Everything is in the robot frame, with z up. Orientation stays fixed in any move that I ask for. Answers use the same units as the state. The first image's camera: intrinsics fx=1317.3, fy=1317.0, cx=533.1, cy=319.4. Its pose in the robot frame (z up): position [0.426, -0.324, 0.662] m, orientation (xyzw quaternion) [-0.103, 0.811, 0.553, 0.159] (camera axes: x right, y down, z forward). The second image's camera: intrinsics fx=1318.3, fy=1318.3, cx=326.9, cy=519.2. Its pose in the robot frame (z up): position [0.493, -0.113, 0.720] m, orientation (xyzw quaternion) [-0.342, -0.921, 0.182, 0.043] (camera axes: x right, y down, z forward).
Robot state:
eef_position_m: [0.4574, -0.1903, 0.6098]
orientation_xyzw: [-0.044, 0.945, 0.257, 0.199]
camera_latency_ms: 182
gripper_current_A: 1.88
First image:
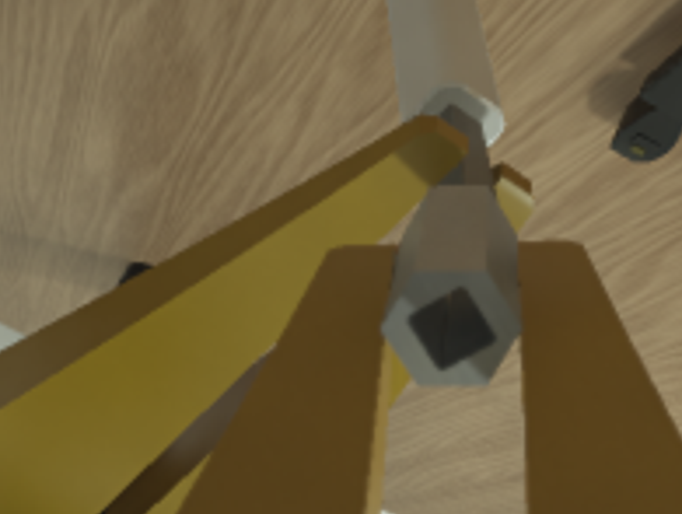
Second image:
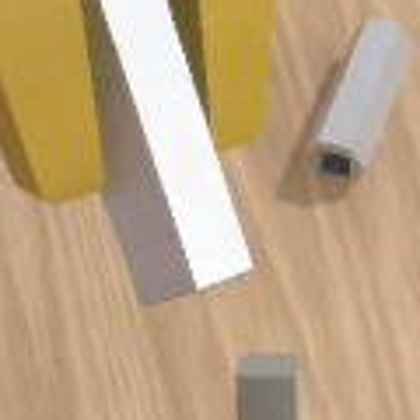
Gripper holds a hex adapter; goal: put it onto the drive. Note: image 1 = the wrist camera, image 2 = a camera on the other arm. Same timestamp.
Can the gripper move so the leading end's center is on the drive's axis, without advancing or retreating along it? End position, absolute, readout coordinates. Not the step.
[0.4538, -0.1827, 0.6125]

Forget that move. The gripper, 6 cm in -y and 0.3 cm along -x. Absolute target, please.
[0.4544, -0.2503, 0.6098]
